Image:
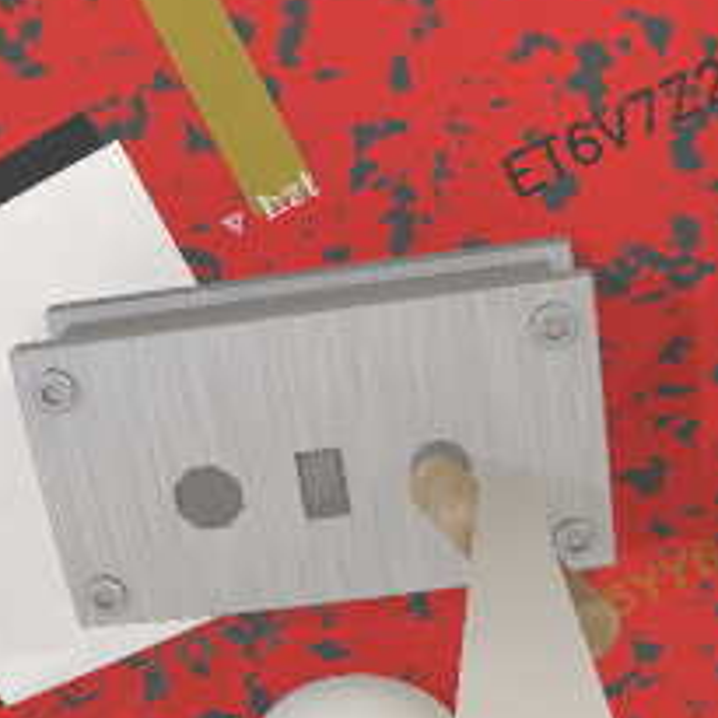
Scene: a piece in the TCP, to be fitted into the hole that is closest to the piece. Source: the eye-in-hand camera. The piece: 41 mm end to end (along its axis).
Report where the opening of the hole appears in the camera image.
(440, 469)

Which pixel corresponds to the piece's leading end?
(432, 479)

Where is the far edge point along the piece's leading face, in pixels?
(434, 497)

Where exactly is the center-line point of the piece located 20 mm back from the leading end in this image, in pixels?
(500, 547)

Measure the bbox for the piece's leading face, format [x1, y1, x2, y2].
[413, 460, 451, 498]

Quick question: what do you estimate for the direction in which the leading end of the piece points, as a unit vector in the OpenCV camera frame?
[-0.41, -0.26, 0.87]

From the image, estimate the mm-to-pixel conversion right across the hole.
7.7

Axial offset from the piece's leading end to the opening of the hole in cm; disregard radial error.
0.33 cm

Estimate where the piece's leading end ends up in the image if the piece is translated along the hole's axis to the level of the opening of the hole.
(431, 468)

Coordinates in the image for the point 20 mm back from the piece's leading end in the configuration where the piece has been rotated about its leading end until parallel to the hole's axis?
(440, 553)

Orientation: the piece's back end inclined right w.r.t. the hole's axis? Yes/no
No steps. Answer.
yes

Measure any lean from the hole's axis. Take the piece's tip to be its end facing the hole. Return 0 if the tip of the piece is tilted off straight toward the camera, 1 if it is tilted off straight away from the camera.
0

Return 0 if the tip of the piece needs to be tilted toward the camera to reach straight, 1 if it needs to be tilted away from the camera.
1

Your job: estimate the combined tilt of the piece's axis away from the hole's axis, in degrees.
20°
